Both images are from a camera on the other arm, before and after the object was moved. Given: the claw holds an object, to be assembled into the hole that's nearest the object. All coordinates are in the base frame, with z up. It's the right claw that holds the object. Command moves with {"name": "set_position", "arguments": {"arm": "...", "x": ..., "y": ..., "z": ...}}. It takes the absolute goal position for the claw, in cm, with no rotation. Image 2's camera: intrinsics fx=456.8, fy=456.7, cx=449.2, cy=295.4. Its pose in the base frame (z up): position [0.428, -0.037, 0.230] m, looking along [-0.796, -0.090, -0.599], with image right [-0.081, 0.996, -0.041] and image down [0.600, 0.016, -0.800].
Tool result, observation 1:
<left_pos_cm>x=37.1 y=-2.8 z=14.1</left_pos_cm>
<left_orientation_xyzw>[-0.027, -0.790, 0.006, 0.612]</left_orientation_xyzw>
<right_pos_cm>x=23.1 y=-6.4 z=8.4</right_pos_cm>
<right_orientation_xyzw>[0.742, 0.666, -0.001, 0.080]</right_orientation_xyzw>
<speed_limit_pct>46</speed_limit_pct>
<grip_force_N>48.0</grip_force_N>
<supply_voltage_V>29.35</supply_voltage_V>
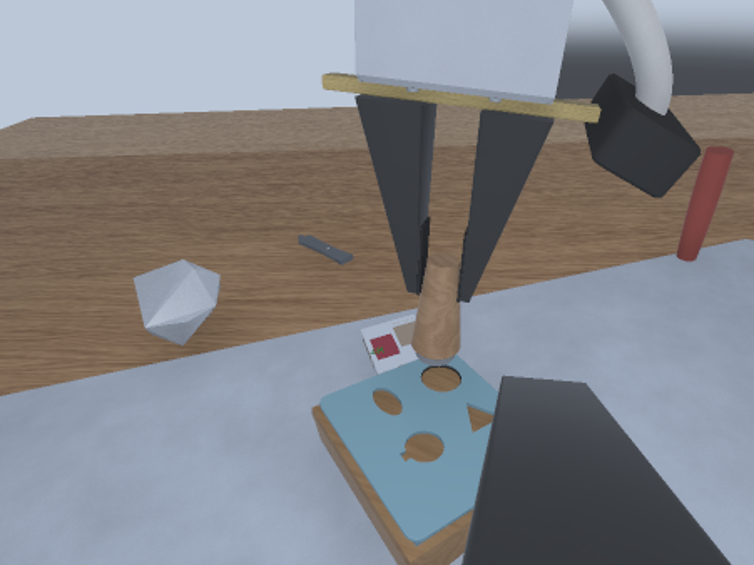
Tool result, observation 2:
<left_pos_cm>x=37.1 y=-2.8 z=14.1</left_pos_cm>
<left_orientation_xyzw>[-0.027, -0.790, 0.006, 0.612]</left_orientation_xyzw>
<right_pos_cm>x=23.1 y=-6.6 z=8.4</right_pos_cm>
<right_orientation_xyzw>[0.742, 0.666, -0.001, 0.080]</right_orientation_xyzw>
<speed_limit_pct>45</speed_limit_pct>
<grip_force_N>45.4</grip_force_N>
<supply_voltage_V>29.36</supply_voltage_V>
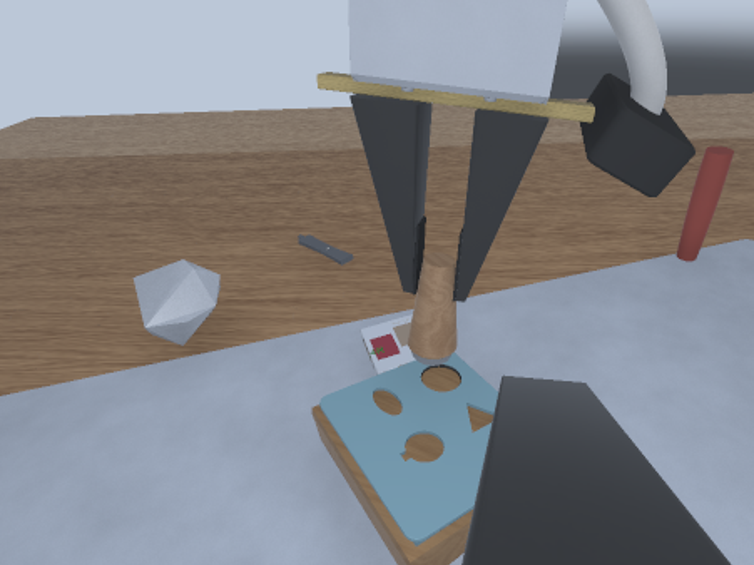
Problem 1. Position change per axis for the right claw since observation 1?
x=0.0 y=-0.2 z=0.0

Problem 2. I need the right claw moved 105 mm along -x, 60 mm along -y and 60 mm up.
{"name": "set_position", "arguments": {"arm": "right", "x": 12.6, "y": -12.6, "z": 14.4}}
